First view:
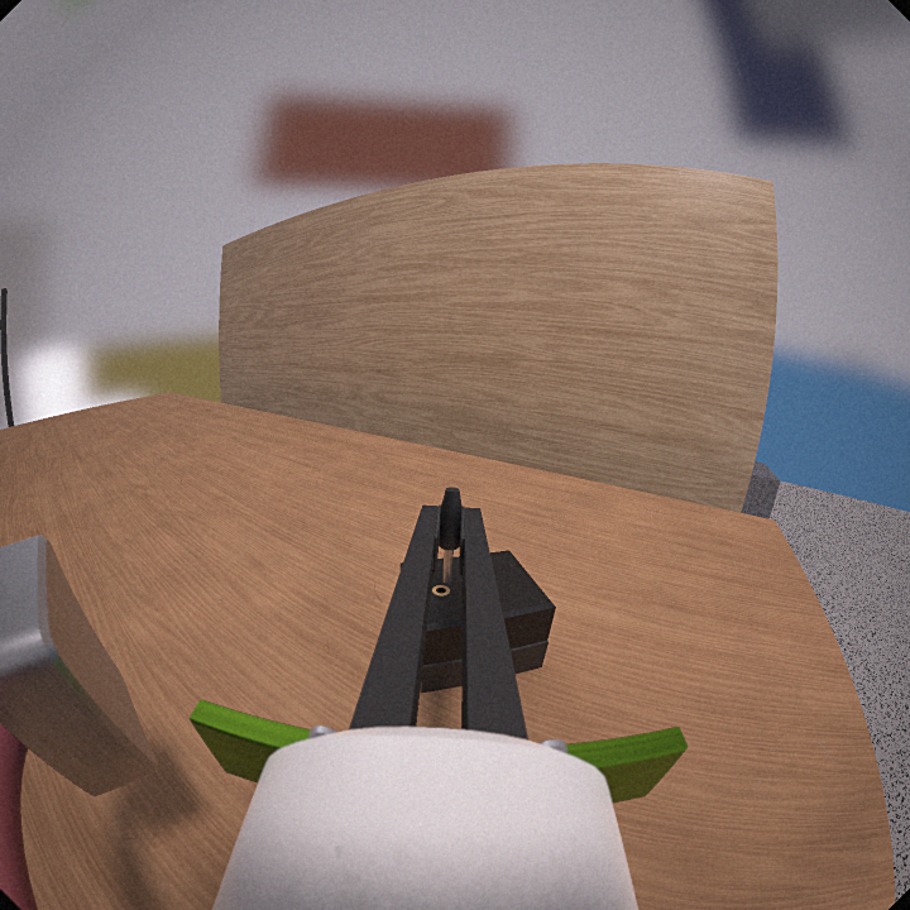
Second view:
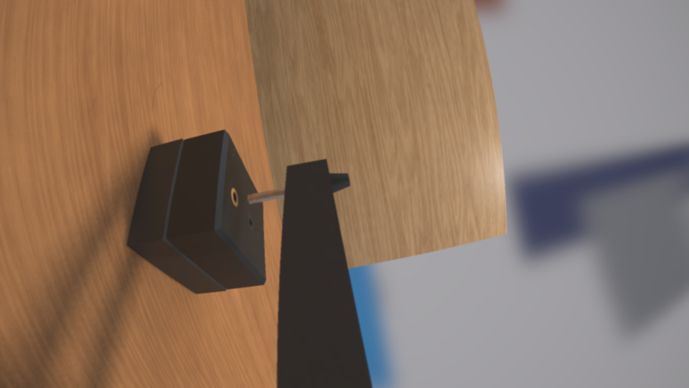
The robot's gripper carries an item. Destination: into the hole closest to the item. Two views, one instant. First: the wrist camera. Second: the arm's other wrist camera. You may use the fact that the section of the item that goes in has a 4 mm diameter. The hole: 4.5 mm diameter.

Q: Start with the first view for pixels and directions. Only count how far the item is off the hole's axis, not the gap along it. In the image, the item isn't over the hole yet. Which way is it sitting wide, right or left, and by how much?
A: Right, 2.3 mm

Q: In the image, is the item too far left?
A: No

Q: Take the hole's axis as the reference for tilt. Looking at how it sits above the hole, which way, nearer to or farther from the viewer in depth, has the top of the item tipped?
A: Away from the viewer

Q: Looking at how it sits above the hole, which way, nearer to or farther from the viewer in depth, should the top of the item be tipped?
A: Toward the viewer
